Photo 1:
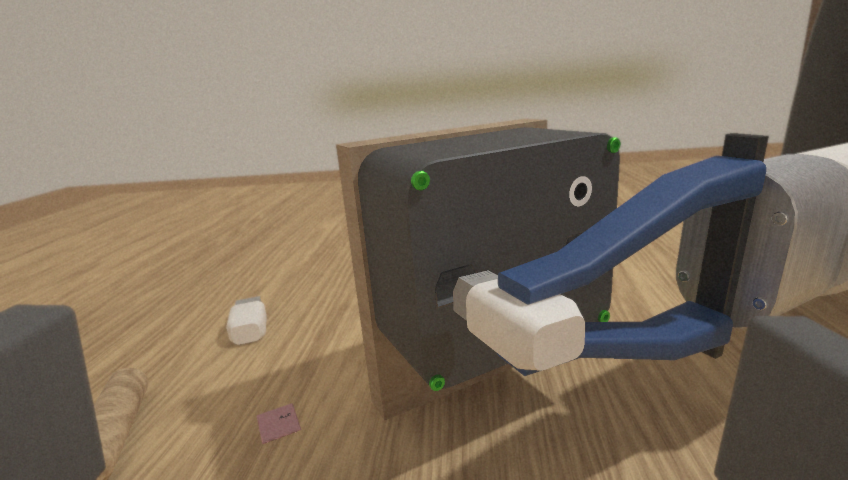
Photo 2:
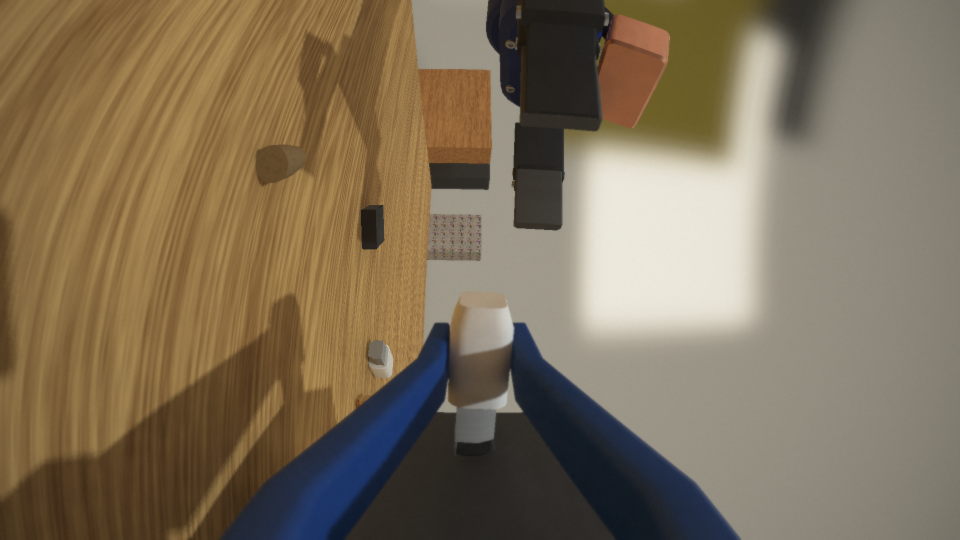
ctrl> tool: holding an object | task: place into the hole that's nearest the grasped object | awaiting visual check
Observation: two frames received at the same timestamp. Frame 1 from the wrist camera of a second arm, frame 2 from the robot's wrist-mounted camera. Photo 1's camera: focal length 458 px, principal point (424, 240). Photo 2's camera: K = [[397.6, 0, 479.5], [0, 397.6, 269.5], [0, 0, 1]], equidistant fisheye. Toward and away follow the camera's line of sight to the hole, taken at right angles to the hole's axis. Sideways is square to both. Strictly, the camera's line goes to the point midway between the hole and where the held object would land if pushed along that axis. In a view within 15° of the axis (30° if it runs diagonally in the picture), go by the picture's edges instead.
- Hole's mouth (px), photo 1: (457, 285)
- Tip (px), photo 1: (473, 289)
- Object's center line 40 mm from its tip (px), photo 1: (549, 336)
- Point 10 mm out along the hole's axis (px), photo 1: (472, 295)
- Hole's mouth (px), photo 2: (474, 439)
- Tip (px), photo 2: (474, 428)
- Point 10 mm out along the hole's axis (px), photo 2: (474, 415)
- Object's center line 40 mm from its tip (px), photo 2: (482, 312)
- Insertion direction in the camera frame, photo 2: [-0.03, 0.97, 0.23]
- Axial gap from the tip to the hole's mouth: 6.5 mm
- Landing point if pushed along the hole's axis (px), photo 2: (474, 443)
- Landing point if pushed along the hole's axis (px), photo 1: (463, 283)
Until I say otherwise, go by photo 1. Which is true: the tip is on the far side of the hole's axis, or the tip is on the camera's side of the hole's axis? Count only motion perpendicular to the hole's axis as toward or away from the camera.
Far side
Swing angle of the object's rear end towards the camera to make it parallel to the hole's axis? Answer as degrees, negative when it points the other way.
-3
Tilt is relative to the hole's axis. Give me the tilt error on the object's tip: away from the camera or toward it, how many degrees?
Away from the camera, 3°
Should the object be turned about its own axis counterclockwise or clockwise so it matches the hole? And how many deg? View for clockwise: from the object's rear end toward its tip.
Counterclockwise, 2°
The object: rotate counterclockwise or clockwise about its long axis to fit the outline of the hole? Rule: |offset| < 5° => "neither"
neither
